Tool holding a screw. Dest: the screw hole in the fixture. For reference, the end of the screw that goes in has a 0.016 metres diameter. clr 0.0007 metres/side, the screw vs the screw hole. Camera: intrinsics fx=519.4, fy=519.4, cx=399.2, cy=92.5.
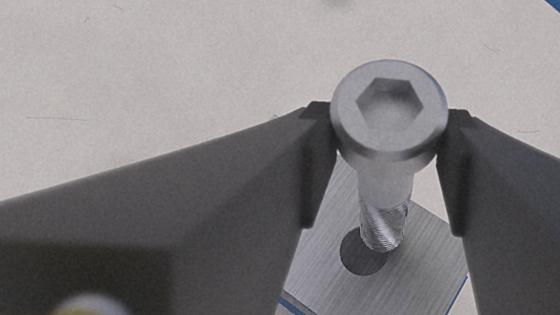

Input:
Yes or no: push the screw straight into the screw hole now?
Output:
No. Move the screw 6.3 mm left and 6.9 mm toward the bottom of the picture. Then guide it straight in.
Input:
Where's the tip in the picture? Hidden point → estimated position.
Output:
(382, 230)
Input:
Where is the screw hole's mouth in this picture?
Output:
(364, 250)
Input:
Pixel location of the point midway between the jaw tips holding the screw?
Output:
(387, 135)
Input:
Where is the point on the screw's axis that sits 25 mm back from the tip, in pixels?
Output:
(383, 208)
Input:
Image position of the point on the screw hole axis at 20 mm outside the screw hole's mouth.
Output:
(362, 234)
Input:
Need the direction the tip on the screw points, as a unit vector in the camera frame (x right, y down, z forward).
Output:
[-0.05, 0.51, 0.86]
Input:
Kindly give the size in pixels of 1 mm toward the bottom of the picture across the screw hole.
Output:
2.9
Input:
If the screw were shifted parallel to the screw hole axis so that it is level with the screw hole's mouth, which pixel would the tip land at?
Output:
(382, 231)
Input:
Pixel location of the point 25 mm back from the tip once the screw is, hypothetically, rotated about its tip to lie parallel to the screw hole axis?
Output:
(382, 209)
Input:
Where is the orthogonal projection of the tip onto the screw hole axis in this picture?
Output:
(364, 250)
